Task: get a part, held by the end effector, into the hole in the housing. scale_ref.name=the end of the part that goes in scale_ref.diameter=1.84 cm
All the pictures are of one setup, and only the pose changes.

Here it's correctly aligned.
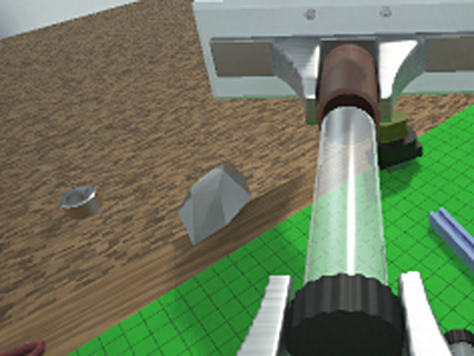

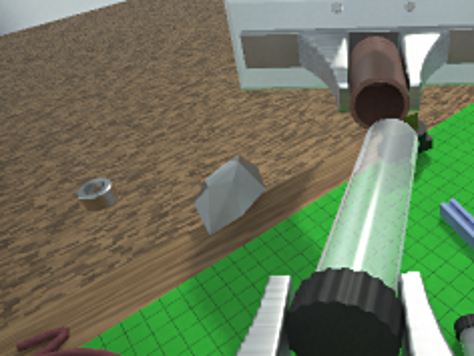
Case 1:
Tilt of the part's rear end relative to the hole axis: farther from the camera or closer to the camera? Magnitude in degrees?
closer, 6 deg
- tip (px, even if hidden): (391, 141)
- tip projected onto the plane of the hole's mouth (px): (388, 114)
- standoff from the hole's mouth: 20.1 mm

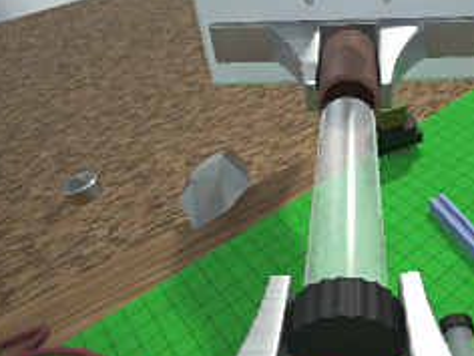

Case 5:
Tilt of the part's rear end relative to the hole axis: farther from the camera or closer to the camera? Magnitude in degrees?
farther, 1 deg
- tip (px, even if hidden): (347, 120)
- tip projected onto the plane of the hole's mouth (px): (348, 104)
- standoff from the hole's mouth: 11.3 mm

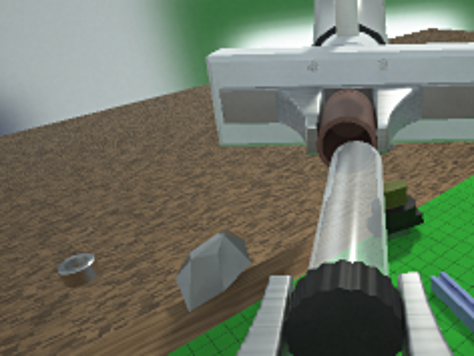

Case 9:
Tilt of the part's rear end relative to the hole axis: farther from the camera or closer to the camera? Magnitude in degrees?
0 deg
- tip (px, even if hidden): (356, 164)
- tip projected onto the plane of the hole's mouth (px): (356, 154)
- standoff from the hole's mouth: 9.6 mm

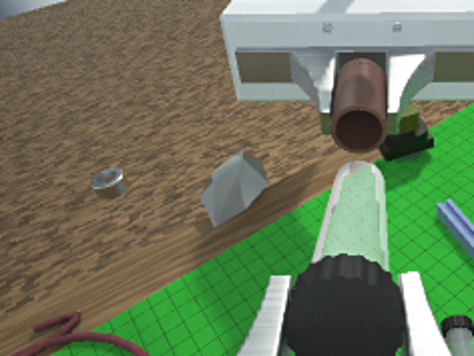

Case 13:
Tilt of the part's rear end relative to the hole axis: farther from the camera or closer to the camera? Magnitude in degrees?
closer, 20 deg
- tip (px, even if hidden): (359, 184)
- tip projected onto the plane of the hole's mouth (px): (361, 144)
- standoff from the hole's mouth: 25.7 mm
